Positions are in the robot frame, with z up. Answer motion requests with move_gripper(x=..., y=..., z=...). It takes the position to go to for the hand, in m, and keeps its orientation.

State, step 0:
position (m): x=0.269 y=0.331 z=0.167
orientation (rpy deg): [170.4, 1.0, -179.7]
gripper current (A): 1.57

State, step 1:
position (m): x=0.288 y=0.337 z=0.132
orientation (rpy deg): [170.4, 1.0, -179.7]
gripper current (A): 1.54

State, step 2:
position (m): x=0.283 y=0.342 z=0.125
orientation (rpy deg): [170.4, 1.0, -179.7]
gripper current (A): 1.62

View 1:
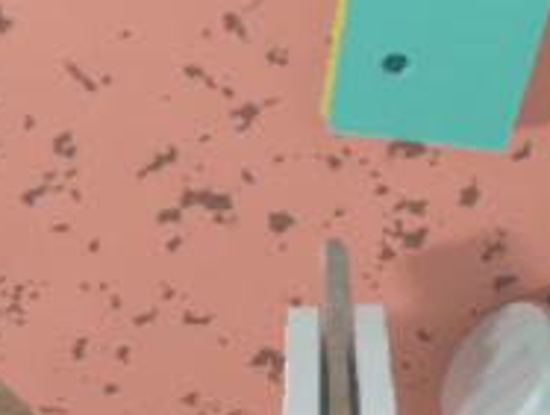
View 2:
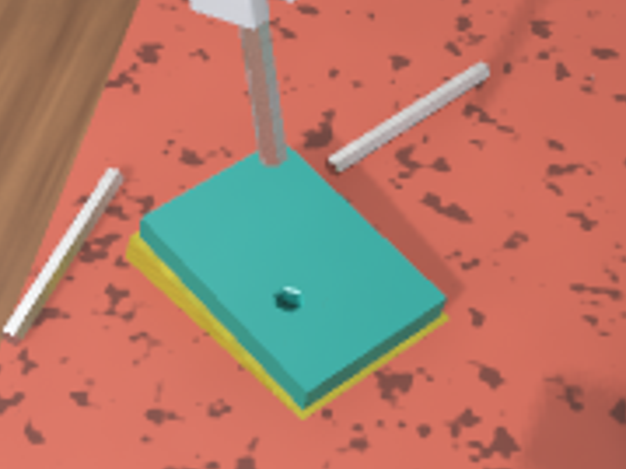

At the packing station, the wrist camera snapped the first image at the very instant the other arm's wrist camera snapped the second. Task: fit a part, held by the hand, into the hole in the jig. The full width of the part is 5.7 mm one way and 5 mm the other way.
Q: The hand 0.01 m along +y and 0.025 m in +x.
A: move_gripper(x=0.308, y=0.352, z=0.125)
